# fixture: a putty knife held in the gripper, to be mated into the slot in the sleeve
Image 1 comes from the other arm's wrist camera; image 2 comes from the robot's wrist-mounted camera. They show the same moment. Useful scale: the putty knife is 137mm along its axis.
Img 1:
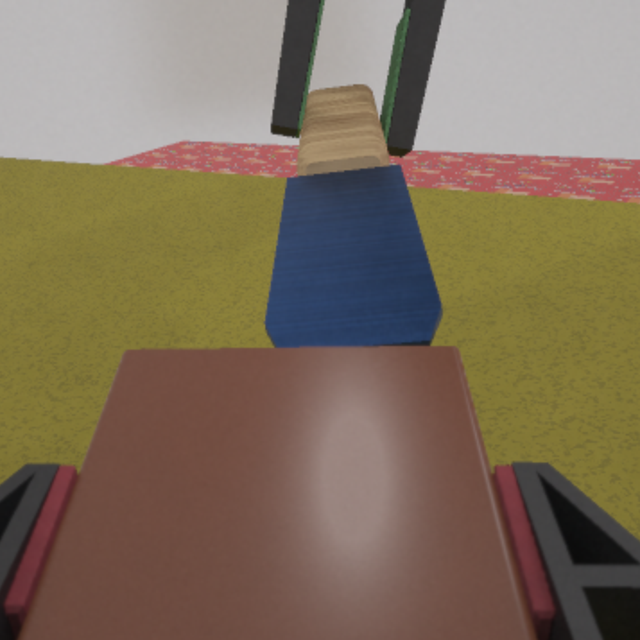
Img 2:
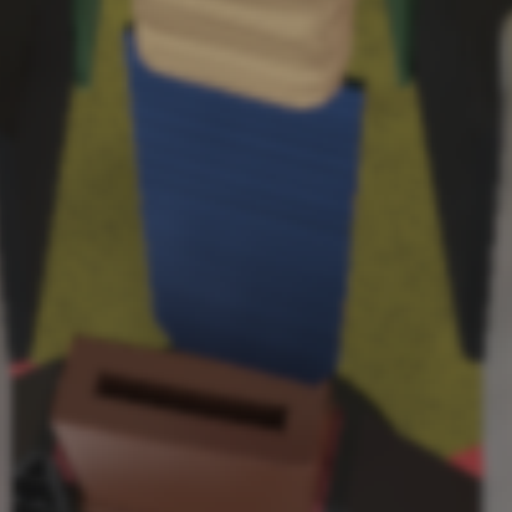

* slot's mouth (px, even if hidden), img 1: (291, 396)
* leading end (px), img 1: (354, 349)
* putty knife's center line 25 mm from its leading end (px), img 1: (349, 266)
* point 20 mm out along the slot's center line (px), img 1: (295, 297)
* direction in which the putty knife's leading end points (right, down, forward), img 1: [-0.06, 0.37, -0.93]
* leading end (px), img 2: (246, 366)
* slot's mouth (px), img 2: (190, 402)
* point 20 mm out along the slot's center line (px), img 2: (180, 354)
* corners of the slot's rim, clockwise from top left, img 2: (99, 370), (289, 406), (284, 432), (92, 395)
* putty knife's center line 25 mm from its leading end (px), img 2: (245, 279)
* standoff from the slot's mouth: 0.012 m
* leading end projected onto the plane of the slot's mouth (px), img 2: (249, 394)
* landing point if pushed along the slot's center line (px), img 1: (359, 414)
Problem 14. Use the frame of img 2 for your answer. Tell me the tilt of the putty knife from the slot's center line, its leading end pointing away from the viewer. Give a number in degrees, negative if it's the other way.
-5.1
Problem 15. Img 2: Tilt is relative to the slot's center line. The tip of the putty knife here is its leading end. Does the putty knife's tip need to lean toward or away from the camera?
It needs to lean away from the camera.
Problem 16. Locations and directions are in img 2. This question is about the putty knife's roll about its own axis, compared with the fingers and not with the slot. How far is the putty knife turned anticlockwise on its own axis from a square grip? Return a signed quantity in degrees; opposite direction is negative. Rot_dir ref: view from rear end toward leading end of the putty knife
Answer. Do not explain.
-17.8
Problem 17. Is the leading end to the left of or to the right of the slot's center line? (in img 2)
right
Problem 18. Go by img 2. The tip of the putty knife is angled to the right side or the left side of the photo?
It is angled to the left side.
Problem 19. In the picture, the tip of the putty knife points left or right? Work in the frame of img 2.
left
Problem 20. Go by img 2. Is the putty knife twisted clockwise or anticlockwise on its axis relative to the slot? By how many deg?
5.7° clockwise
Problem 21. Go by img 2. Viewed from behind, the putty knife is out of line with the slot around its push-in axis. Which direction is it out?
Clockwise
